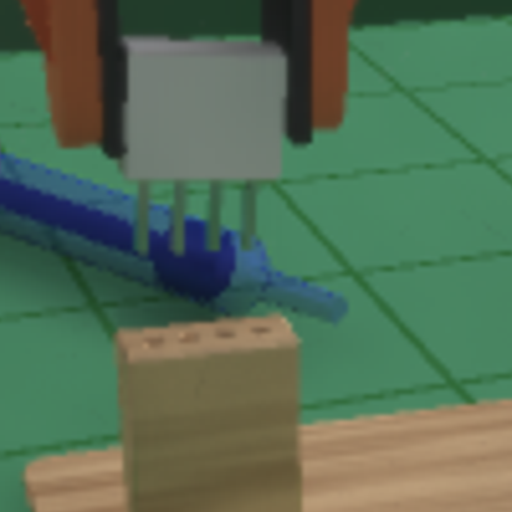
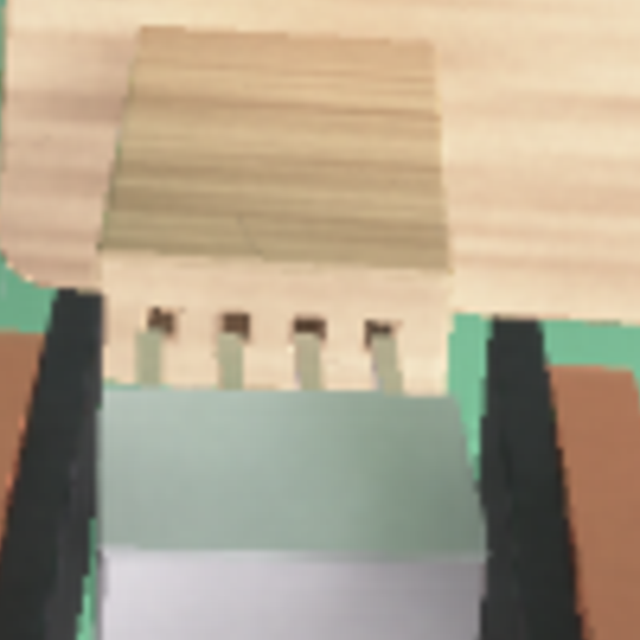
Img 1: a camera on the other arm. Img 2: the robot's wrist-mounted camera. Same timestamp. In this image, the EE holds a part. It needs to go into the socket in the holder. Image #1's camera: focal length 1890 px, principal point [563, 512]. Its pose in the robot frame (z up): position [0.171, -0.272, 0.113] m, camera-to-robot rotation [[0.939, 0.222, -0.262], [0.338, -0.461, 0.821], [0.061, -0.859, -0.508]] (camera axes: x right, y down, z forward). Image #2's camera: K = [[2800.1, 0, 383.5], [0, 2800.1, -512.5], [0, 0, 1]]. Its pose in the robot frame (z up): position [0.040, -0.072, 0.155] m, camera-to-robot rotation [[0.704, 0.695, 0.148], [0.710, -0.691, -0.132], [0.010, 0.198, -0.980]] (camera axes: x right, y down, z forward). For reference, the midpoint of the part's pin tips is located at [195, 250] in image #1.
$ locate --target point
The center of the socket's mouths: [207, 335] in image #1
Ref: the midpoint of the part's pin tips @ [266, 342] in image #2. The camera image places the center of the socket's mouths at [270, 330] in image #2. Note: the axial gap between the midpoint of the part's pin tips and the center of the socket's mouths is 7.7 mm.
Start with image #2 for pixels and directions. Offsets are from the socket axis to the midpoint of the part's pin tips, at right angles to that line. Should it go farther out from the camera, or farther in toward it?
Farther out from the camera, 4 mm.
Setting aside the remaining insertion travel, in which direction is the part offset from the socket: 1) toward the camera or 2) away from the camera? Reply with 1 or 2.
1
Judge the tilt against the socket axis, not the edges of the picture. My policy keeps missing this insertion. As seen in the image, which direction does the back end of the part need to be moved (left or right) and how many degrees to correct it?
Left, 5 degrees
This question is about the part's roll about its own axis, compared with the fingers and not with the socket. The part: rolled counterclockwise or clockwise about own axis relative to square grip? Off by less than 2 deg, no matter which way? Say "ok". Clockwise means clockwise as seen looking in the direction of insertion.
ok
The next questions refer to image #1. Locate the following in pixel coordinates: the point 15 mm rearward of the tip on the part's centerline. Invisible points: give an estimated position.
[201, 102]
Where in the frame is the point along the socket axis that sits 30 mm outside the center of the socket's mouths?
[195, 38]
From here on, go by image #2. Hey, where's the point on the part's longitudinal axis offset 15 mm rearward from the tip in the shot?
[285, 528]
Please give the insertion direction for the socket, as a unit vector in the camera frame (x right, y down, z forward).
[-0.01, -0.20, 0.98]
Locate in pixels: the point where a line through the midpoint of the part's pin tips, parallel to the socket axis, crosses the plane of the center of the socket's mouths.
[271, 262]
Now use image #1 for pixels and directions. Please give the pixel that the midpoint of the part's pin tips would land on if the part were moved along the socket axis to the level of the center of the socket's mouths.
[198, 321]
